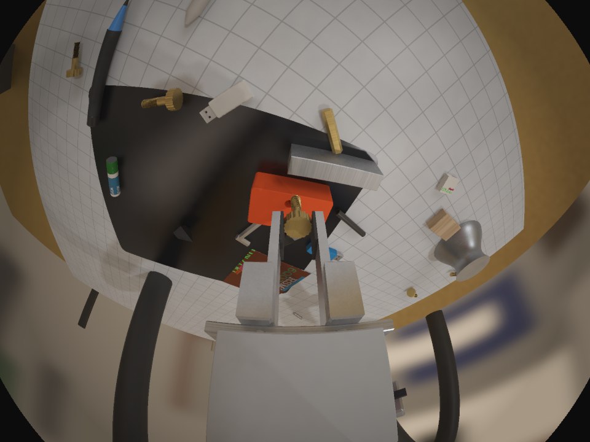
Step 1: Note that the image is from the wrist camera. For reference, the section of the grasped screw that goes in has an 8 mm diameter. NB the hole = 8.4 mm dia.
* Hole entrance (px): (289,204)
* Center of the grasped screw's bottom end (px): (295,199)
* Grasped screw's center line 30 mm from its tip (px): (297,222)
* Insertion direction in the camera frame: [-0.01, -0.69, 0.73]
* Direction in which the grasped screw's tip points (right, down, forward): [-0.04, -0.61, 0.79]
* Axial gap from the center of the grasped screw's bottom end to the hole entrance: 10.4 mm
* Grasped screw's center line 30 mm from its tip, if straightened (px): (296,225)
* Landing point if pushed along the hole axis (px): (295,191)
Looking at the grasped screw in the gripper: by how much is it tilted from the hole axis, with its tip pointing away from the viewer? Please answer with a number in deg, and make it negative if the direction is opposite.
5
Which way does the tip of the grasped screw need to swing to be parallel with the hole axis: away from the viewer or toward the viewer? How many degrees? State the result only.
Toward, 5 deg
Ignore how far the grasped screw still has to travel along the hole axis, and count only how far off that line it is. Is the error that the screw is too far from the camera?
No
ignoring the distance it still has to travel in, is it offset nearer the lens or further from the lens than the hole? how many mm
nearer the lens, 13.5 mm
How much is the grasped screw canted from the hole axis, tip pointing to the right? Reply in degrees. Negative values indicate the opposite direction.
-2
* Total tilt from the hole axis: 6 deg
